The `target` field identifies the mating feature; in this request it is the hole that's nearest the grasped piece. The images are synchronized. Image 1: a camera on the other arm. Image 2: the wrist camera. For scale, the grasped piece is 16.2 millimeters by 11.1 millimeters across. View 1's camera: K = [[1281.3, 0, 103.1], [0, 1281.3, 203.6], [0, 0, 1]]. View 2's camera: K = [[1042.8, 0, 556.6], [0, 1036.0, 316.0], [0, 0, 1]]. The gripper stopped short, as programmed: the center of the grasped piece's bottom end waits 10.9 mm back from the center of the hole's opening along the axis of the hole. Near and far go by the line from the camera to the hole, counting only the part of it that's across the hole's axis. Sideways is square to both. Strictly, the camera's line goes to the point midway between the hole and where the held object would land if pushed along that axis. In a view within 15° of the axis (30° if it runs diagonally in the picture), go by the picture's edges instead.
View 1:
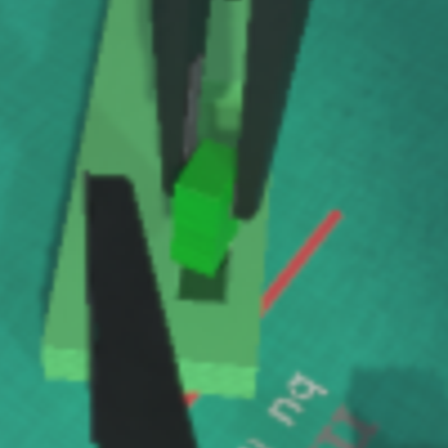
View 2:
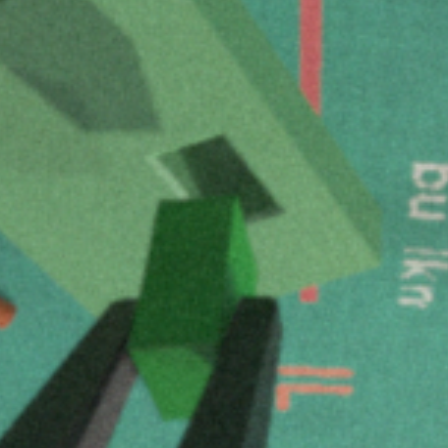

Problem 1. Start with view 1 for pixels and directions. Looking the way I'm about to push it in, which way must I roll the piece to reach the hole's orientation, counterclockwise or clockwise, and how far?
Counterclockwise, 19°.
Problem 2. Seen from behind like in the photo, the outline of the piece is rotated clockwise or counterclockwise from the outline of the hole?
clockwise
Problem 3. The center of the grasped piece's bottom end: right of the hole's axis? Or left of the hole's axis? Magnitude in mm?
0.1 mm right
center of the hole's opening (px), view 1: (203, 271)
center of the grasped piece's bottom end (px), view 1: (204, 245)
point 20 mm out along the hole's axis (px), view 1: (205, 221)
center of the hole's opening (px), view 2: (218, 186)
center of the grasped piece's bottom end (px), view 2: (210, 235)
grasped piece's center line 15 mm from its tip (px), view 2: (199, 309)
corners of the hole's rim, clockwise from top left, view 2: (153, 160), (221, 137), (278, 210), (215, 230)
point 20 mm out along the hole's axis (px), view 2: (201, 279)
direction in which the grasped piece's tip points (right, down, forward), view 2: [-0.11, -0.76, 0.64]
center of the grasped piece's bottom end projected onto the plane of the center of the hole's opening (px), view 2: (219, 186)
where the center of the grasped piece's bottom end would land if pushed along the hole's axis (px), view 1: (203, 272)
